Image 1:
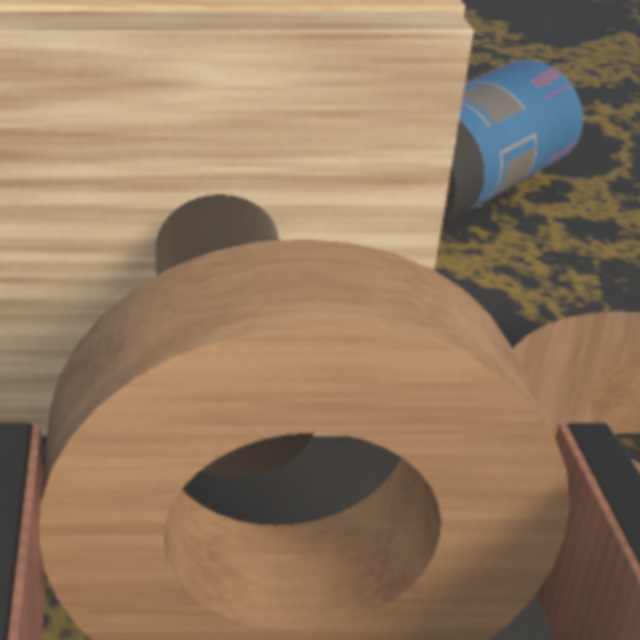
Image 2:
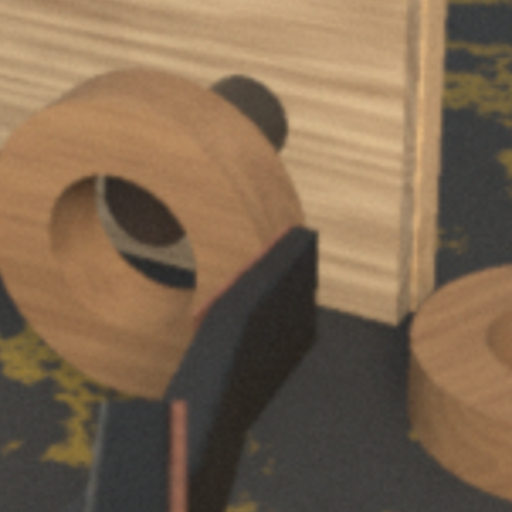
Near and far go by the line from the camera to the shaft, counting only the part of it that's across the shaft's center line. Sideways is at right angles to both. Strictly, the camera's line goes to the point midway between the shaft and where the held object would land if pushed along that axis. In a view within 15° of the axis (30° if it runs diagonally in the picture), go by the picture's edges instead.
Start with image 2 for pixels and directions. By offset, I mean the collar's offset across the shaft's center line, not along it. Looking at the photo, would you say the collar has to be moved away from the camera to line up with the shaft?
Yes
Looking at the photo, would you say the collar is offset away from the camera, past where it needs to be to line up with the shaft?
No
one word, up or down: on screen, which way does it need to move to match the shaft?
up
